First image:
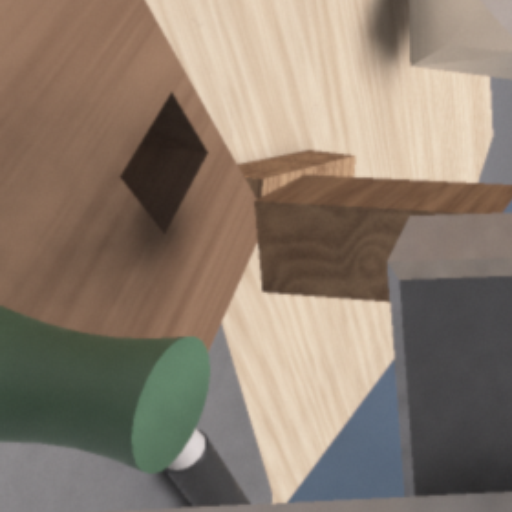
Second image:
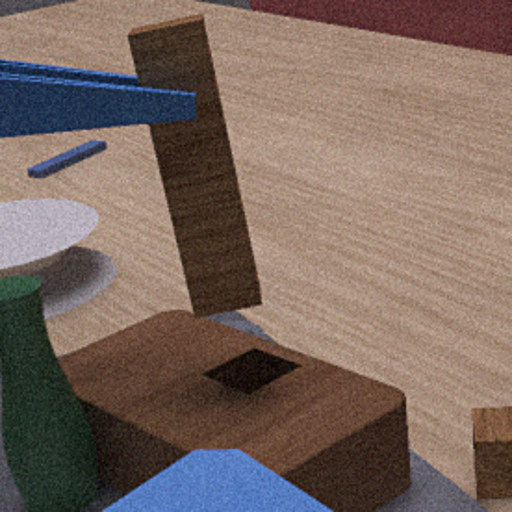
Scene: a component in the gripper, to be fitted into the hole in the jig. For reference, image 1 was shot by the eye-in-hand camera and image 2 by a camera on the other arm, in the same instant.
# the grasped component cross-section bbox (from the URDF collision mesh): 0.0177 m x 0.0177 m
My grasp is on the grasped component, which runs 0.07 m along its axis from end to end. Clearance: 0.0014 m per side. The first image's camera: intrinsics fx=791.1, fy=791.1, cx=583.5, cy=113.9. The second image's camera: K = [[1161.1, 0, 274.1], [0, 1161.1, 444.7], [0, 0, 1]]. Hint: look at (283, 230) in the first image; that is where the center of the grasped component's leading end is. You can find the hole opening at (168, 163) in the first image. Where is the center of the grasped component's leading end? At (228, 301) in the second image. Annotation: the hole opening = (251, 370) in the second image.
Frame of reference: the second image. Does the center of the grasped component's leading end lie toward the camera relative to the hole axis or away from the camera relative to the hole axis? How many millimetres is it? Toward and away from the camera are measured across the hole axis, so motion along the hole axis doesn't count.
toward, 9.4 mm

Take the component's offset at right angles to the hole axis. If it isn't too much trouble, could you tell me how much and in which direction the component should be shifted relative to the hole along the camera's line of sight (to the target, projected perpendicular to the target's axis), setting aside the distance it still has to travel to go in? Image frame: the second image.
9.4 mm away from the camera

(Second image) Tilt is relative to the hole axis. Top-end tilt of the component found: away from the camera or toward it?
The top end is tilted 6° away from the camera.

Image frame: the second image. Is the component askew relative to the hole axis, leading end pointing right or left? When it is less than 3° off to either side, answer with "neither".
right

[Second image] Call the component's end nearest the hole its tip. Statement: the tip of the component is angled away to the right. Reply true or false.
true
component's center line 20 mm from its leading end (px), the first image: (381, 236)
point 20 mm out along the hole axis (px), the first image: (265, 175)
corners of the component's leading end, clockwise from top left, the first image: (253, 201), (303, 174), (309, 257), (261, 292)
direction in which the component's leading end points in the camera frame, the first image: [-0.99, -0.03, 0.16]
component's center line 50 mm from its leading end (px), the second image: (185, 109)
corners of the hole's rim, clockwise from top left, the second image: (200, 374), (254, 347), (302, 365), (248, 394)
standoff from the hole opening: 25.4 mm
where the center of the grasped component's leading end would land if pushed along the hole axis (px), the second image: (240, 387)
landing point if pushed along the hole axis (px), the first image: (158, 214)

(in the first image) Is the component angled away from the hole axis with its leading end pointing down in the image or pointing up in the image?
down

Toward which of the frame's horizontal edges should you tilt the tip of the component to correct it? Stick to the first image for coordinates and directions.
Toward the top edge
